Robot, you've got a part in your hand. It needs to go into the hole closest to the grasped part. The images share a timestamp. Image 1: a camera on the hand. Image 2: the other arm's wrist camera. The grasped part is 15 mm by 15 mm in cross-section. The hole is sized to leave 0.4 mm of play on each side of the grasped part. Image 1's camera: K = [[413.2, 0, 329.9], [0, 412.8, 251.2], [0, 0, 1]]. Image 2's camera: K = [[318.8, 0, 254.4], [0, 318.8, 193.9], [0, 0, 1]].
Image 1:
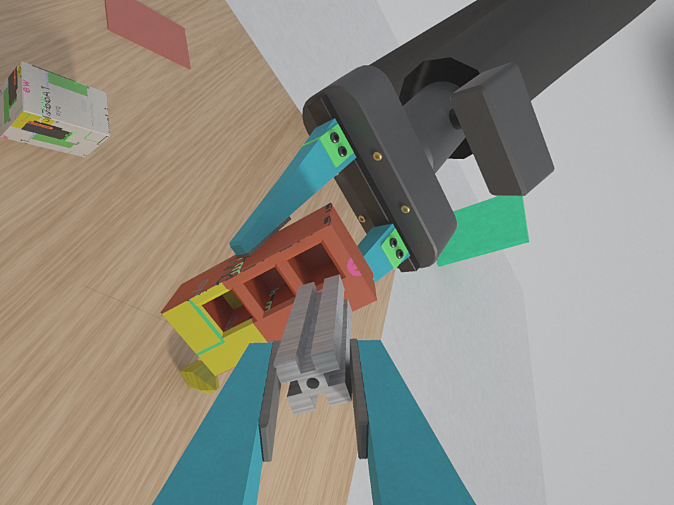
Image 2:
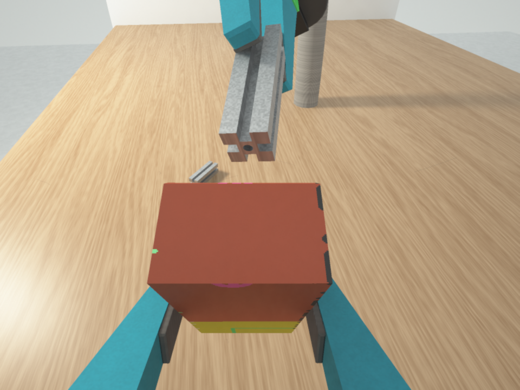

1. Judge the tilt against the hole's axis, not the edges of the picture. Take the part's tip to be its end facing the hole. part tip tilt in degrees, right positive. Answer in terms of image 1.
2

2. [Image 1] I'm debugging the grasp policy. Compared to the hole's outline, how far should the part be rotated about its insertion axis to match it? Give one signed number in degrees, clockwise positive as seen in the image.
-12°

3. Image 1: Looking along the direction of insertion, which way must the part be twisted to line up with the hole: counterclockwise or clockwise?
counterclockwise

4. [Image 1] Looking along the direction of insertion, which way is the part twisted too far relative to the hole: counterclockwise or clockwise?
clockwise

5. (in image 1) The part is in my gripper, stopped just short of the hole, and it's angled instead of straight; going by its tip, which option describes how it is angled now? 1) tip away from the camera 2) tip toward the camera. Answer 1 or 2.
1

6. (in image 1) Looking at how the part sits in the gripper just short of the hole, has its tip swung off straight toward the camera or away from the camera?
Its tip has swung 7° away from the camera.

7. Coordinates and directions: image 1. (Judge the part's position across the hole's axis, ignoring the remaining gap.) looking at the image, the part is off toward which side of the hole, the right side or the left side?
the right side

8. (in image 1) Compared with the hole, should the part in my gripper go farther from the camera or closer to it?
It should go closer to the camera.

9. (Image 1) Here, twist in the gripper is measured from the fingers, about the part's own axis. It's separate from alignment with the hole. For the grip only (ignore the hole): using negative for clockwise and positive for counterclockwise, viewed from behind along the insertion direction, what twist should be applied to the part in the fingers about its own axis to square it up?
-17°

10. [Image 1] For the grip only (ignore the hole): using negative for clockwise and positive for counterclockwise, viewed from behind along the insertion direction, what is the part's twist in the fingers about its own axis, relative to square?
17°

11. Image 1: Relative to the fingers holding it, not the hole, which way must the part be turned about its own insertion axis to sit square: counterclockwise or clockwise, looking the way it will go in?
Clockwise
